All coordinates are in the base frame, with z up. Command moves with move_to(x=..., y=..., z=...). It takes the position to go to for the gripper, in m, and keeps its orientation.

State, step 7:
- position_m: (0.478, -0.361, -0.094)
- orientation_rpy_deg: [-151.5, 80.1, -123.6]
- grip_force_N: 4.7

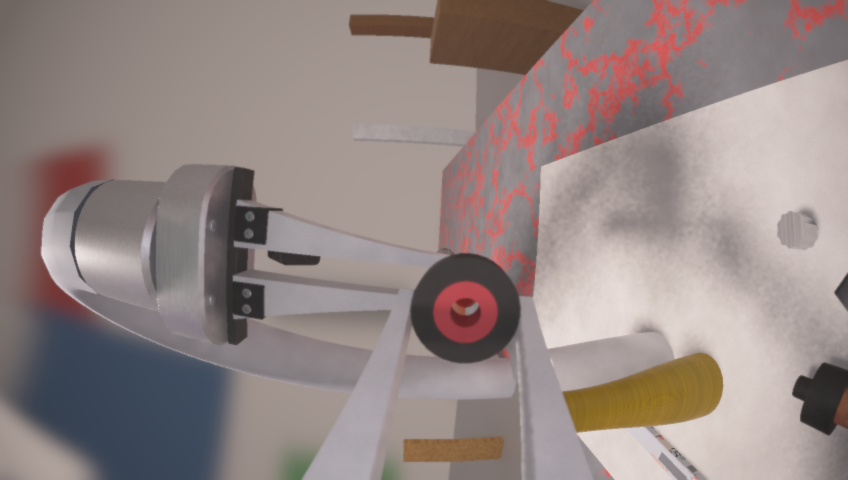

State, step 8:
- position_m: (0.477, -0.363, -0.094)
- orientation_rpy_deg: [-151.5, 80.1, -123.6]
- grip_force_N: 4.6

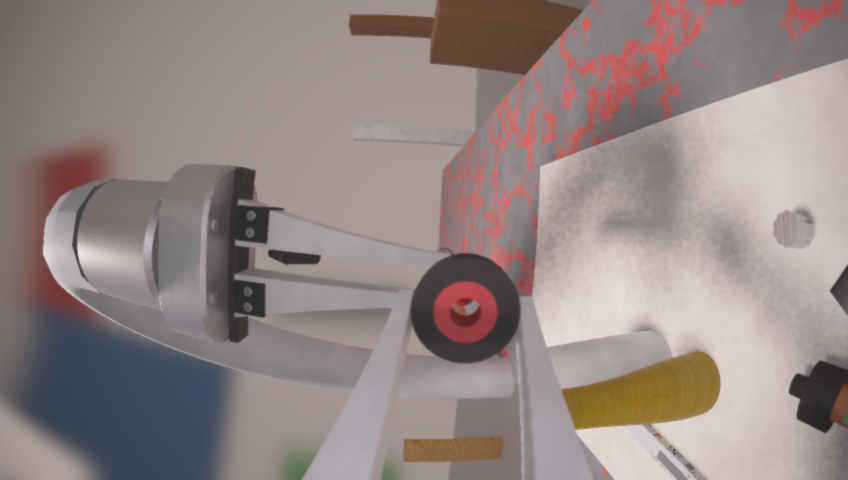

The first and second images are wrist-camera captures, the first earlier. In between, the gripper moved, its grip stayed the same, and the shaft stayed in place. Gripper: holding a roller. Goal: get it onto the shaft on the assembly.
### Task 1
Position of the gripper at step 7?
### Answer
(0.478, -0.361, -0.094)
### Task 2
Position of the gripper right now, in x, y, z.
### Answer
(0.477, -0.363, -0.094)
